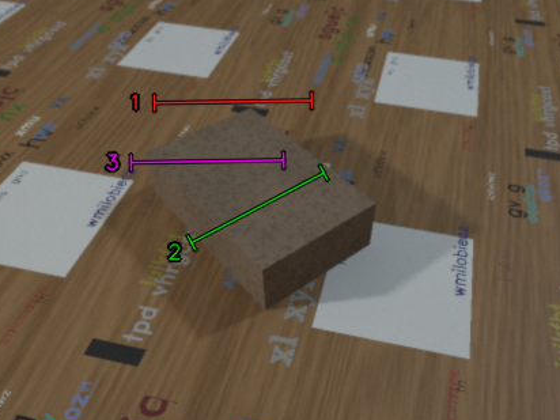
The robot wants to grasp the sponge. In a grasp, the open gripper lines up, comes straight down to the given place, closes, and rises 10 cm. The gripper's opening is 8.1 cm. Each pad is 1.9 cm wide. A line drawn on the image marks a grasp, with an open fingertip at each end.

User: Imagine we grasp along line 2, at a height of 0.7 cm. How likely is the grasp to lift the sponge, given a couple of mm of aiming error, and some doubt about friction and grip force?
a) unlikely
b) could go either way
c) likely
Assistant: c
